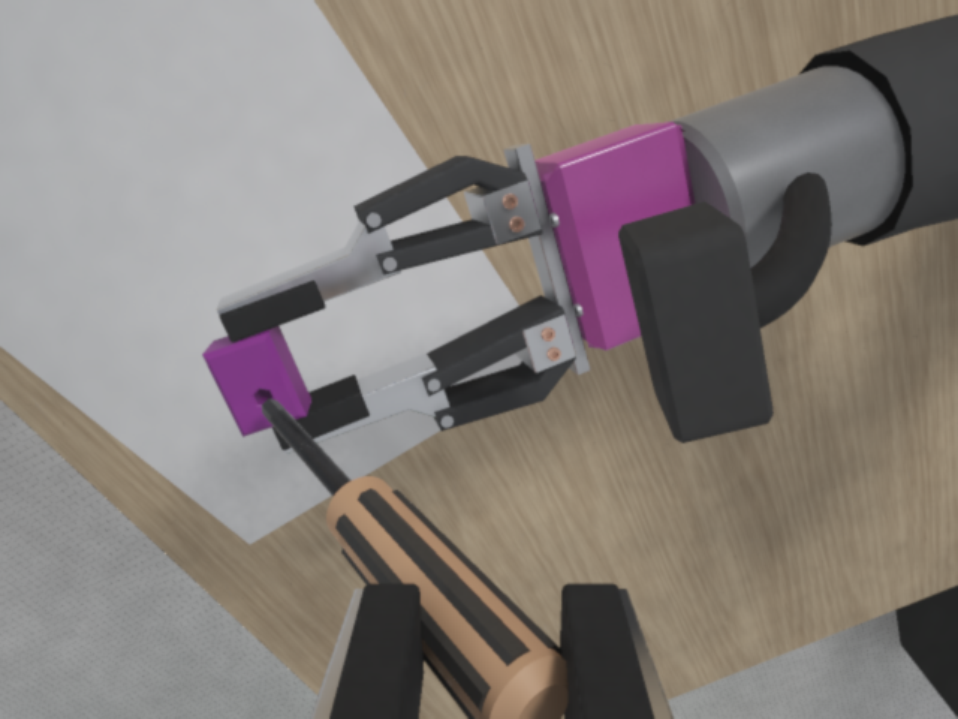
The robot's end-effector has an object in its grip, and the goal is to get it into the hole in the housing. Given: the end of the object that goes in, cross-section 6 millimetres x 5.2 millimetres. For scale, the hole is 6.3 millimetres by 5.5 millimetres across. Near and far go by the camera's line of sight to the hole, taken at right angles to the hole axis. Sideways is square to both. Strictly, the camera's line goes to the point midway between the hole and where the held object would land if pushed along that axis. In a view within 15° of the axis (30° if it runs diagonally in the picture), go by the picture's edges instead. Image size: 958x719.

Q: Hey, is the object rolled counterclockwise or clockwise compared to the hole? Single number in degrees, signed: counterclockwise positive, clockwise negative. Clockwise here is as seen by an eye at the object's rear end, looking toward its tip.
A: -17

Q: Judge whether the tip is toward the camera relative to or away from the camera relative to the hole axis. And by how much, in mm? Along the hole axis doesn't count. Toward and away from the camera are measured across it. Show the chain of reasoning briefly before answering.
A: Tip at [269, 406], hole at [263, 398]
Gap along the axis ≈ 10.3 mm
Pushed straight in, it lands at [275, 394]
Its miss has a component of 8.3 px toward the camera
Scale that way ≈ 2.79 px/mm
Offset = 8.3 / 2.79 = 3.0 mm
Final answer: toward, 3.0 mm

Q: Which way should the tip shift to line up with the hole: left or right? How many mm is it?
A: left, 3.0 mm
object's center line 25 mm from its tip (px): [298, 438]
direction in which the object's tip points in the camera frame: [-0.56, -0.31, 0.77]
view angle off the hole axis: 26 deg
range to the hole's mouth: 23.4 cm
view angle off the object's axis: 29 deg
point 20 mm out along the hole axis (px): [250, 424]
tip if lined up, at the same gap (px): [257, 411]
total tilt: 28 deg
